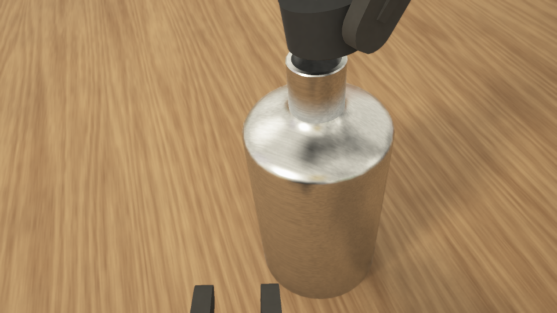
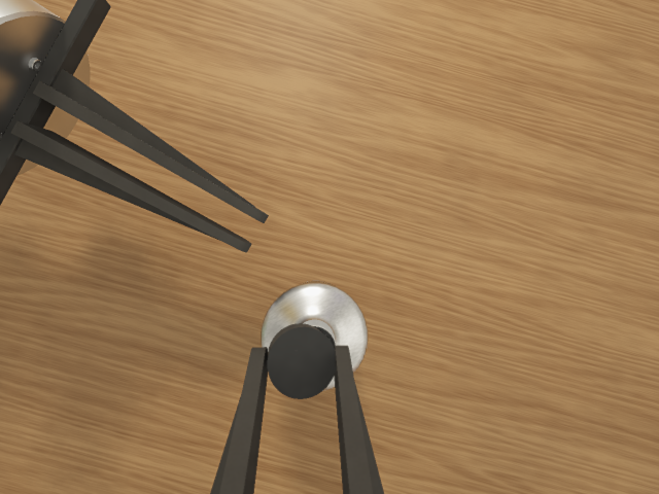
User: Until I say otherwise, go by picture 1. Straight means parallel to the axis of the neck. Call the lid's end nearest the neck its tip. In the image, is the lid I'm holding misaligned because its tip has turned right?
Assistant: Yes
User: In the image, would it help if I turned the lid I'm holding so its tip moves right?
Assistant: No
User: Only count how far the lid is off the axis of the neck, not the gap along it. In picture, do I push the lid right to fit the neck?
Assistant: No
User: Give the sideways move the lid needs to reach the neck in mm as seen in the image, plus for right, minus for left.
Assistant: -3.6 mm
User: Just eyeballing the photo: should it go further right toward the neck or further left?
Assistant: It should go further left.
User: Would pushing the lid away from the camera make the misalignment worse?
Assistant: No
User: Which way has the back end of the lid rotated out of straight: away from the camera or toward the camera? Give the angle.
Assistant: Away from the camera, 5°
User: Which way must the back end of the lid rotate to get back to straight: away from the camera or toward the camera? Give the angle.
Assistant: Toward the camera, 5°
